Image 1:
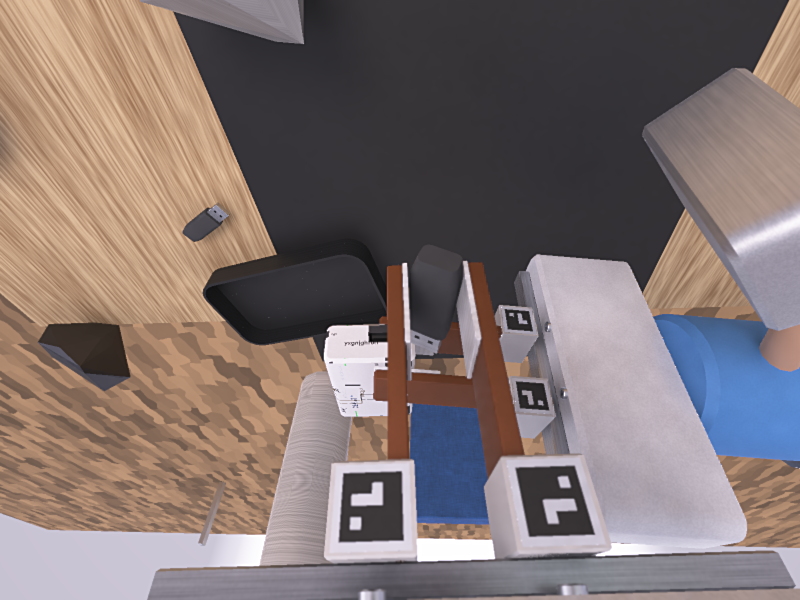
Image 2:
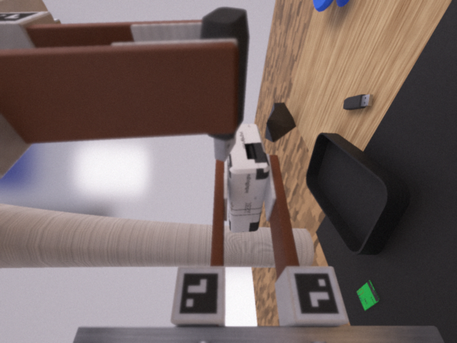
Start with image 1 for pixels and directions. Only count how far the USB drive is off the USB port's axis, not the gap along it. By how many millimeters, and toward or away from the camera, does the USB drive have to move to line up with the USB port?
13.0 mm away from the camera.
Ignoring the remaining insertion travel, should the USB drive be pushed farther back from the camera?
Yes.
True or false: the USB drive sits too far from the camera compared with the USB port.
False
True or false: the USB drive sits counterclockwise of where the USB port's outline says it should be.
False.
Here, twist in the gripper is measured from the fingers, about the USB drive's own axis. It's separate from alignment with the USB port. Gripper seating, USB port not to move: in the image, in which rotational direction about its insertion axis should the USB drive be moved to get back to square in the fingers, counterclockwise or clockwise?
Counterclockwise
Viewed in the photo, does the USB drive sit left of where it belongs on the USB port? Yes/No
No
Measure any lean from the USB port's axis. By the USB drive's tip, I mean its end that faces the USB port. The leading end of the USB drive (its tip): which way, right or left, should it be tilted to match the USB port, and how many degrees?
Right, 3°
